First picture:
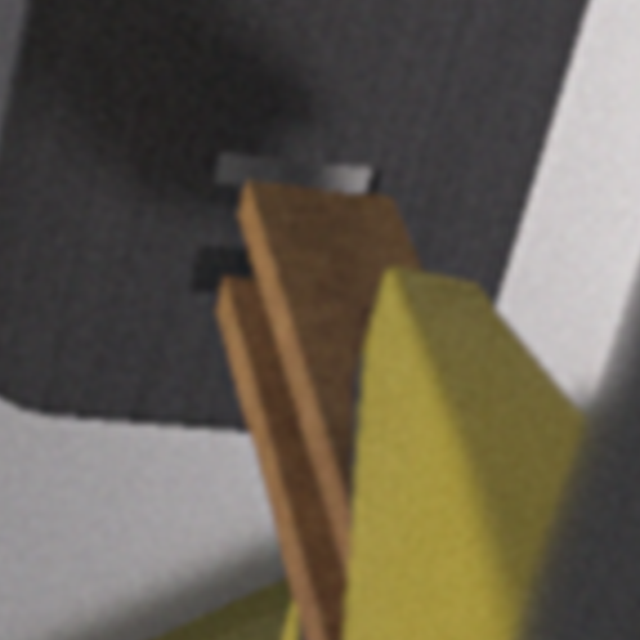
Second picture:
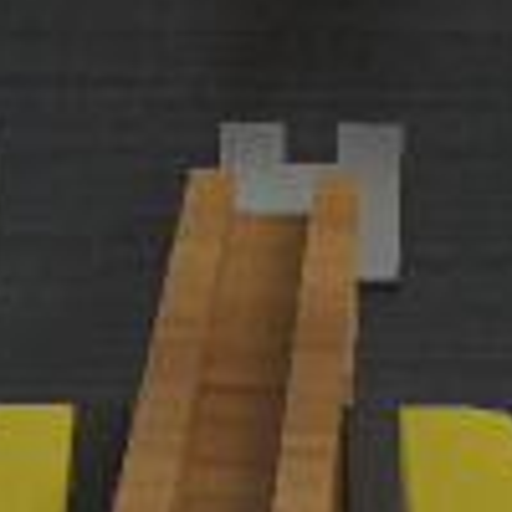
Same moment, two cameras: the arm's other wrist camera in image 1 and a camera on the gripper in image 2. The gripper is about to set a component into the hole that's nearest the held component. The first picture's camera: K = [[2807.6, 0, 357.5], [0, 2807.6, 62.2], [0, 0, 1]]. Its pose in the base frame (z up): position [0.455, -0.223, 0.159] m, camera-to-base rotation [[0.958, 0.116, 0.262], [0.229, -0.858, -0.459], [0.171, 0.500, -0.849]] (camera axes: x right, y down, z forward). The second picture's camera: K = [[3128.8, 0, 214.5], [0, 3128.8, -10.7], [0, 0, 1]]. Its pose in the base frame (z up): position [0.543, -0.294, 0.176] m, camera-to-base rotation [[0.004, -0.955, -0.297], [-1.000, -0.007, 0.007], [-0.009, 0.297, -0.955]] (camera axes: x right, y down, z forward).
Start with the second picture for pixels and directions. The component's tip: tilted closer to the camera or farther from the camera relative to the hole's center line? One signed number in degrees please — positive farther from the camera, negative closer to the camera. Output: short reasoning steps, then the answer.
Tip at [274, 247]
20 mm back along its center line: [245, 441]
If it were straight, that would be at [278, 441]
The difference has a component of 0.2 px closer to the camera
At about 23.45 px/mm, that's 0.2 / 23.45 = 0.0 mm
Its tail end leans asin(0.0 / 20) = 0° that way
Final answer: 0
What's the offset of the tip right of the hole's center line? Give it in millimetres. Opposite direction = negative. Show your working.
Tip at [274, 247], hole at [310, 210]
Gap along the axis ≈ 4.5 mm
Pushed straight in, it lands at [273, 211]
Its miss has a component of 36.8 px left
Scale that way ≈ 21.58 px/mm
Offset = 36.8 / 21.58 = 1.7 mm
Final answer: -1.7
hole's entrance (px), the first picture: [284, 231]
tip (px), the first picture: [304, 252]
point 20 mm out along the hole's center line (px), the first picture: [350, 474]
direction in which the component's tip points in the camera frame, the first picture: [-0.18, -0.44, 0.88]
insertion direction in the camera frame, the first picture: [-0.17, -0.50, 0.85]
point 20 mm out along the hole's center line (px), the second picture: [320, 391]
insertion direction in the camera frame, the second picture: [0.01, -0.30, 0.95]
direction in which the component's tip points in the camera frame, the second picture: [0.07, -0.30, 0.95]
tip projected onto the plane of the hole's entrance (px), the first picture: [290, 203]
